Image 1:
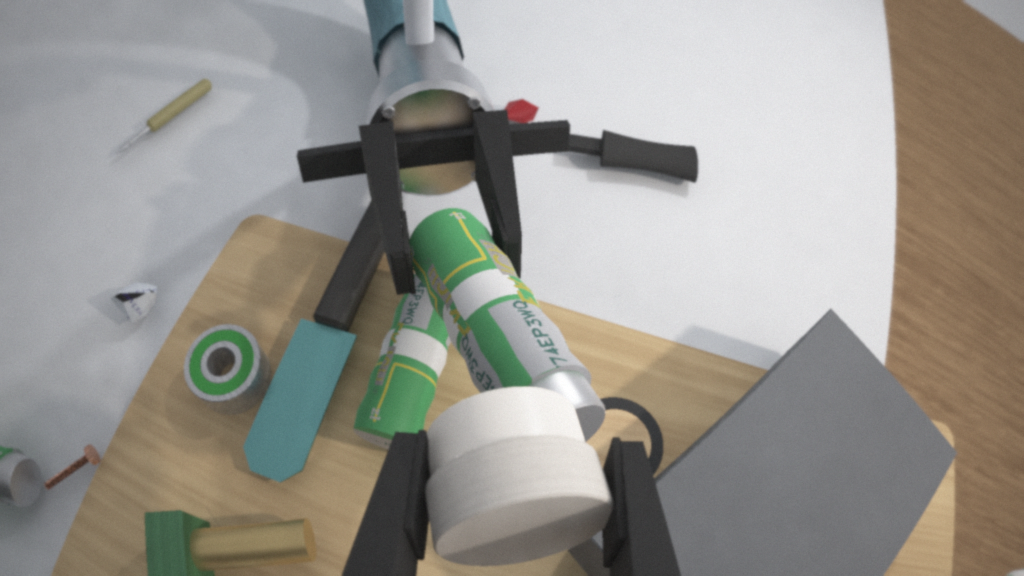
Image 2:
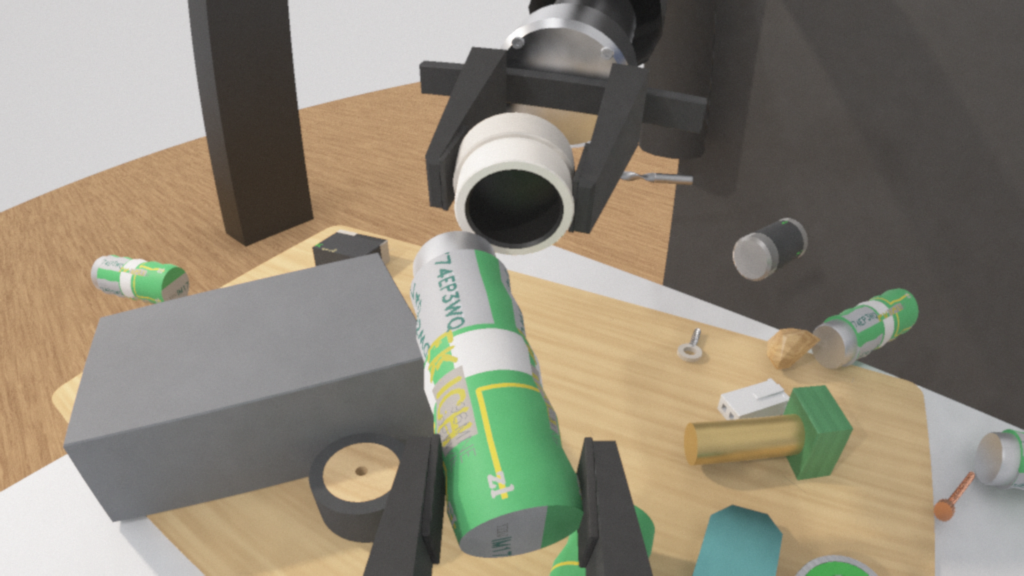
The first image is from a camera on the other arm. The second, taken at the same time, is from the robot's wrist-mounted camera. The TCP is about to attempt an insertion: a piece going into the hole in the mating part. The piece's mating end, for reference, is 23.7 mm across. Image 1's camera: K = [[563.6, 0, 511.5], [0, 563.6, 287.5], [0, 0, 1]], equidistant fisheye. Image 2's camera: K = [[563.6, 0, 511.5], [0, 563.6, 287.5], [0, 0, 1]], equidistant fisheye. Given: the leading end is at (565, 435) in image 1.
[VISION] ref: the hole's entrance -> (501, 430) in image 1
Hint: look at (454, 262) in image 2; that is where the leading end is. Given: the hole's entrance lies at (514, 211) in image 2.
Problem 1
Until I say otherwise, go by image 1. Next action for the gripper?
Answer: Tilt the piece's tail end 14 degrees right and 3 degrees away from the camera, pivoting on its leading end. Move the piece 13.8 mm left and 17.8 mm towards the camera. Then guide it straight in.
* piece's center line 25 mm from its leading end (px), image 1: (519, 362)
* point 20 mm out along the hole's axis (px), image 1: (485, 358)
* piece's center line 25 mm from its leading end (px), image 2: (469, 327)
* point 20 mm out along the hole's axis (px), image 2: (512, 260)
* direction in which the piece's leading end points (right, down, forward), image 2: [-0.23, -0.68, 0.70]
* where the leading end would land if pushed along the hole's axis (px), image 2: (455, 252)
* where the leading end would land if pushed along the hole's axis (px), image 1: (570, 451)
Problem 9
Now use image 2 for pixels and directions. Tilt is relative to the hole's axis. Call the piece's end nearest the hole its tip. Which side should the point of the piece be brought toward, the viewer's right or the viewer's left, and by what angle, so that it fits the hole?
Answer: The viewer's right, 14°
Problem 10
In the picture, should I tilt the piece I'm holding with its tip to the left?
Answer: No
